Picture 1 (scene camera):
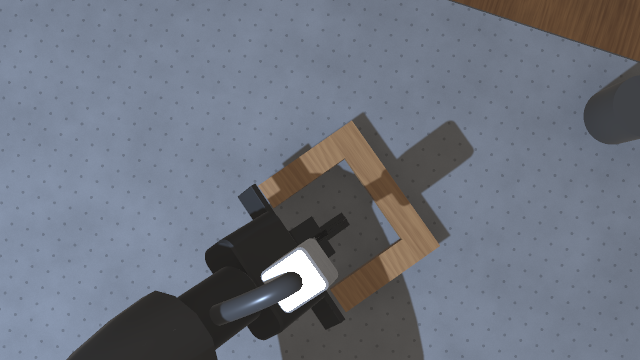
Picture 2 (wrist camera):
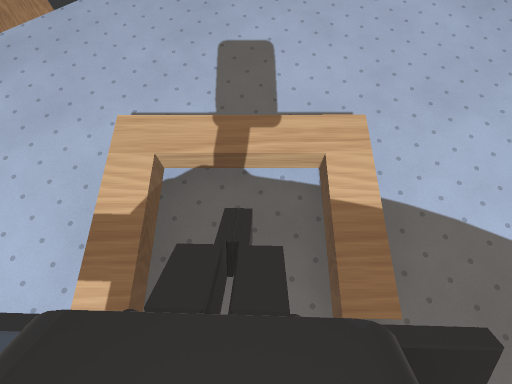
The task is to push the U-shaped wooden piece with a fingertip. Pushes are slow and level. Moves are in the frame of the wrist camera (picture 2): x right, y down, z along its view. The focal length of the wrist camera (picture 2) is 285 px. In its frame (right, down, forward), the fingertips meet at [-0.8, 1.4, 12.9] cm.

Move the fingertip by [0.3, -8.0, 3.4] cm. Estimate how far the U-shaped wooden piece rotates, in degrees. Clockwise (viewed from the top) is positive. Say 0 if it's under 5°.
0

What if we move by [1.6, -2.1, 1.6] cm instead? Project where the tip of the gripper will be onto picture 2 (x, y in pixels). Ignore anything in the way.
[272, 179]

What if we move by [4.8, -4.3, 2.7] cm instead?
[329, 139]

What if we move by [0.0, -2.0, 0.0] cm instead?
[239, 178]
